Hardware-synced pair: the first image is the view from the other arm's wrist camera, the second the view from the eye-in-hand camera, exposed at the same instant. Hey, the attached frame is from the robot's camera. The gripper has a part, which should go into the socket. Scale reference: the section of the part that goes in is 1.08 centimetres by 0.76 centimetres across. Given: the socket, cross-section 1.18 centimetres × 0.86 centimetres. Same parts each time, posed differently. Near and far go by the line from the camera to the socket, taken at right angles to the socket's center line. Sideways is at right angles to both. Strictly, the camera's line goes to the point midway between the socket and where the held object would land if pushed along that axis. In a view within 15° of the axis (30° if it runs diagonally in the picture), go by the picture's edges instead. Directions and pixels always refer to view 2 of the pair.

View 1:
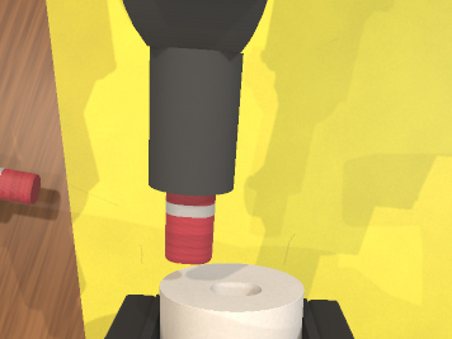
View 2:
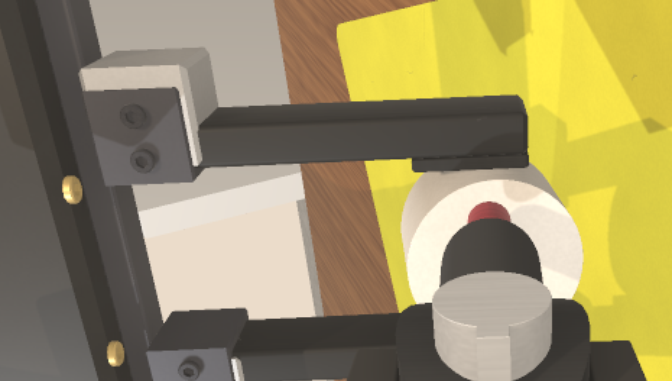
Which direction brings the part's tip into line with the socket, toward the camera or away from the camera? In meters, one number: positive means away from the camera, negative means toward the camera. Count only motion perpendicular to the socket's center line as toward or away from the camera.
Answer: 0.0101
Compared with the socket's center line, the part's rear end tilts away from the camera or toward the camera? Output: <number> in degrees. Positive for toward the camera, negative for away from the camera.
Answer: -1
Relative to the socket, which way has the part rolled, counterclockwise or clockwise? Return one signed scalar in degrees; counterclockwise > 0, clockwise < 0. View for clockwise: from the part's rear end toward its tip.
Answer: 0
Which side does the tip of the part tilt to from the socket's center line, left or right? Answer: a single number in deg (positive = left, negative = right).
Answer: -8
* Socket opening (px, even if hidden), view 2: [479, 272]

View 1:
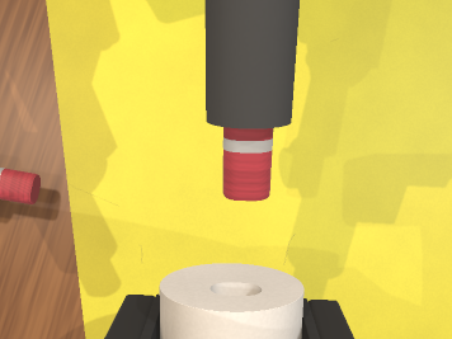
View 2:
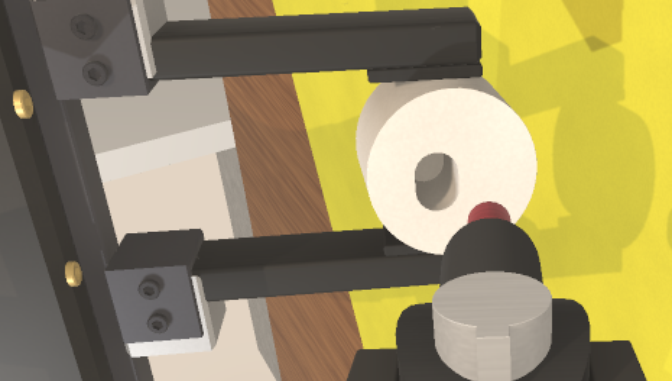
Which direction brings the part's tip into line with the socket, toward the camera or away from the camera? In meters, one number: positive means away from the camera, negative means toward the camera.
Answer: -0.0040
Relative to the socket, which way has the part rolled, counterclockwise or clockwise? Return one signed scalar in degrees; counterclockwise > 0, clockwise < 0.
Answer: 0
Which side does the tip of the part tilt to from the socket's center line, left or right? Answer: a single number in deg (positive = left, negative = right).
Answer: -11
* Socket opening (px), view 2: [437, 182]

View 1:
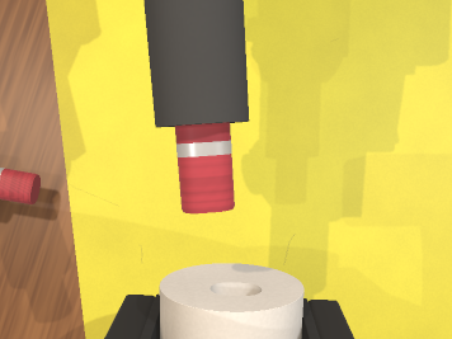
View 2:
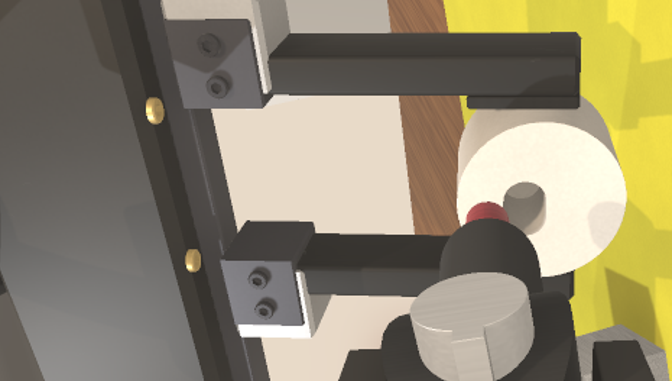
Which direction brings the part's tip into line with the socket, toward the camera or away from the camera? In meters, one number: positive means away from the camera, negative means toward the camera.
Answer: 0.0064
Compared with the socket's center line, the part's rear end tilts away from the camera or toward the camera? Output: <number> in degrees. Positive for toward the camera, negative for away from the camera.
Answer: 5
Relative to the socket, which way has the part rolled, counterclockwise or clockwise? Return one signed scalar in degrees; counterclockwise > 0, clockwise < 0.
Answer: 8
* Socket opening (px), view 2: [524, 209]

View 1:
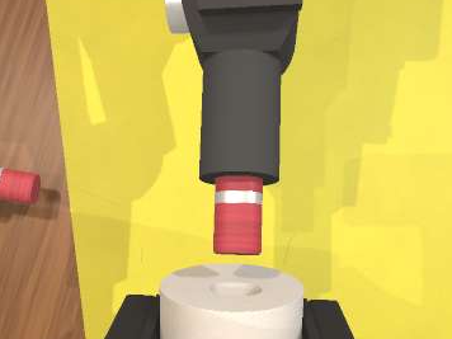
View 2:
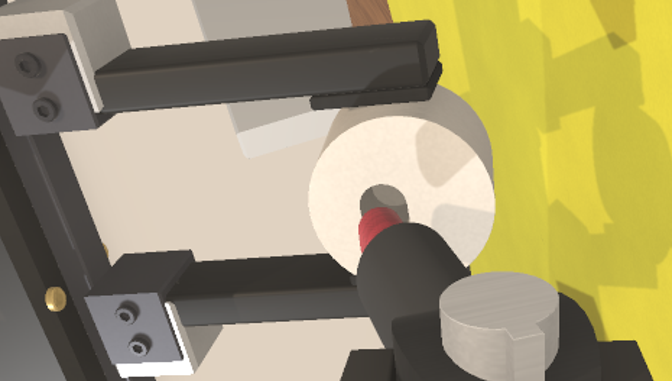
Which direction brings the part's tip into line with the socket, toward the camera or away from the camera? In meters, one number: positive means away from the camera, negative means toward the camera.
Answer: -0.0001
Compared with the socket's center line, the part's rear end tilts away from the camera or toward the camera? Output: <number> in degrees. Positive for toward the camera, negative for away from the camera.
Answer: 7
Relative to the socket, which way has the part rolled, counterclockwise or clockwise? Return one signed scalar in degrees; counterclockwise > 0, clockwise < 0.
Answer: -5
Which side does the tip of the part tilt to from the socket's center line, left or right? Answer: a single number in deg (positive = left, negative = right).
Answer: 18
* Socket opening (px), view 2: [385, 214]

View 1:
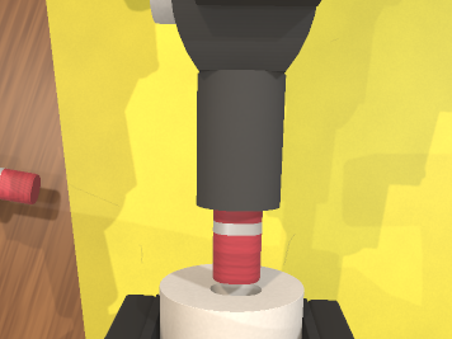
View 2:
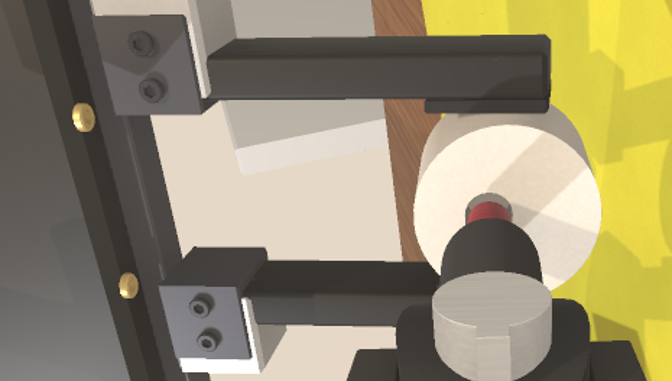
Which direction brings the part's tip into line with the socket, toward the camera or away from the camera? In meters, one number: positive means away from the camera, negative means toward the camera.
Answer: 0.0000
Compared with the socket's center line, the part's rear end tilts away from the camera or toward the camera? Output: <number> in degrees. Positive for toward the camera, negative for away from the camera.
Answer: 0
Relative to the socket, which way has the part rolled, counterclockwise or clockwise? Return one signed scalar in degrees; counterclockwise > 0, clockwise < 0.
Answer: 0
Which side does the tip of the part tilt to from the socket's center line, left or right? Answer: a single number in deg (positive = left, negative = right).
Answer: 0
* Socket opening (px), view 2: [489, 223]

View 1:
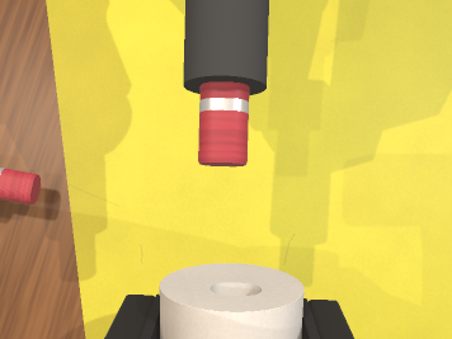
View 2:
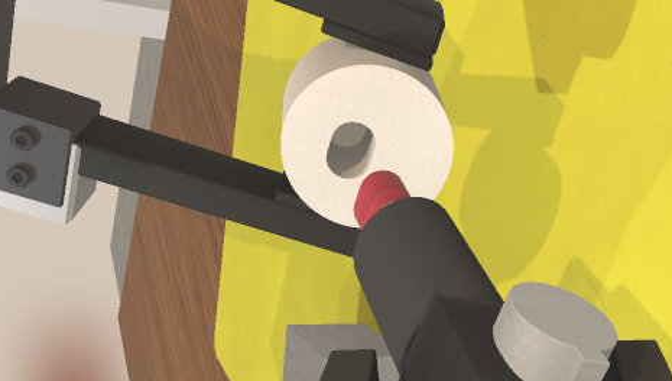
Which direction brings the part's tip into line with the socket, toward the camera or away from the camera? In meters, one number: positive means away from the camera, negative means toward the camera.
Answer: 0.0023
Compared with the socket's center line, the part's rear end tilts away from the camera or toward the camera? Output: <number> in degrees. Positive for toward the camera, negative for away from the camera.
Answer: -5
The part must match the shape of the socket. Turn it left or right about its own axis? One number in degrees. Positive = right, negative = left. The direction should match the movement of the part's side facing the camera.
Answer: 0
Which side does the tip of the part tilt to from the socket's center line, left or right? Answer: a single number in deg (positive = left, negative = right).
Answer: 10
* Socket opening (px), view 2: [350, 150]
